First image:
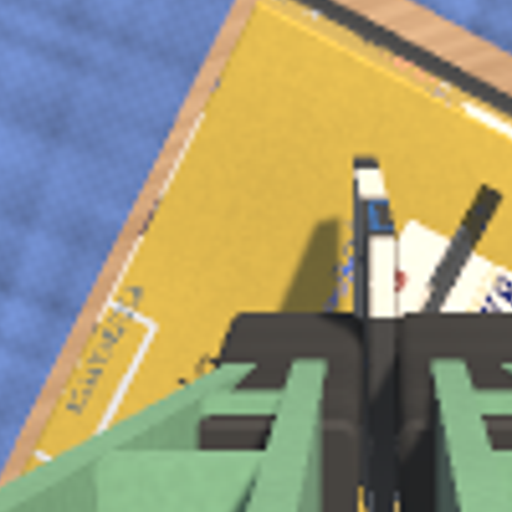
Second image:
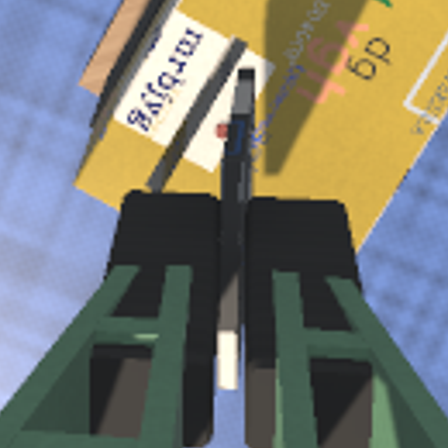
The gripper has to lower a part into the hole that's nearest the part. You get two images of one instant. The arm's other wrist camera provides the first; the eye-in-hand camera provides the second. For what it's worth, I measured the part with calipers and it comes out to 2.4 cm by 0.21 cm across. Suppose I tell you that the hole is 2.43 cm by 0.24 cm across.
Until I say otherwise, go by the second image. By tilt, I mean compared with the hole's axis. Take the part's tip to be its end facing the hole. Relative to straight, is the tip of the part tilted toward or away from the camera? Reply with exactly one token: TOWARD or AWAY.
AWAY
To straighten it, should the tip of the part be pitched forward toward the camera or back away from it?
The tip should be pitched forward toward the camera.
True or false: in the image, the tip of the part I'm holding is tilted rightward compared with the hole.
True
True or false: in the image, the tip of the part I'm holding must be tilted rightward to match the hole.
False
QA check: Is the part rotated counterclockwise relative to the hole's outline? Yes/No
Yes
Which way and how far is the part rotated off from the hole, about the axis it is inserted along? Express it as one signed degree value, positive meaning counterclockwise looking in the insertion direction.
+28°
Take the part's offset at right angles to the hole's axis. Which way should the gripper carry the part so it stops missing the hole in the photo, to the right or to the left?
It should carry it to the left.
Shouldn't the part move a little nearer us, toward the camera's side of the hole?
Yes
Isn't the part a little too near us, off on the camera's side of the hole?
No
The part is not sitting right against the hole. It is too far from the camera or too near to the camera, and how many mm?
Too far from the camera, by 2.8 mm.
